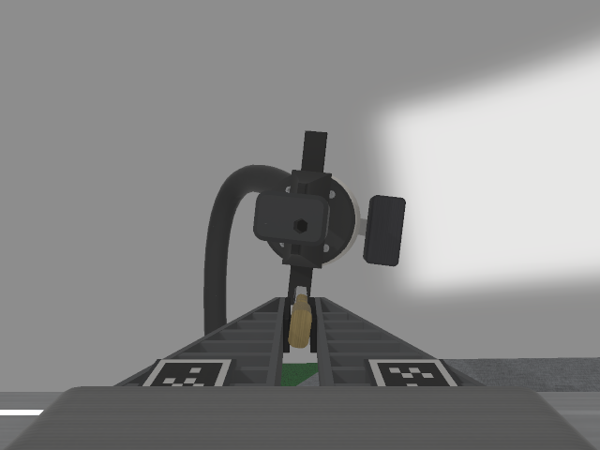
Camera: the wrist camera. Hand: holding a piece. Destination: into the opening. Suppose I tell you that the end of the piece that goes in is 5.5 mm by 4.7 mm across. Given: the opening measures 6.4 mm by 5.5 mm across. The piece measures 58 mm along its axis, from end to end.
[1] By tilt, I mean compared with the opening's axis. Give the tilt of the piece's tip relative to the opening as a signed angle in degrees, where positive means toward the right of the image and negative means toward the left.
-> -5°
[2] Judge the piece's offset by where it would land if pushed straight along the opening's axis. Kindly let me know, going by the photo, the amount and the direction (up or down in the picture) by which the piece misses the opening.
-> Down, 28.1 mm
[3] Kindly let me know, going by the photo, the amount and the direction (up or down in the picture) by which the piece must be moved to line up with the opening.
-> Up, 28.1 mm
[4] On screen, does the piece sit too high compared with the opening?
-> No
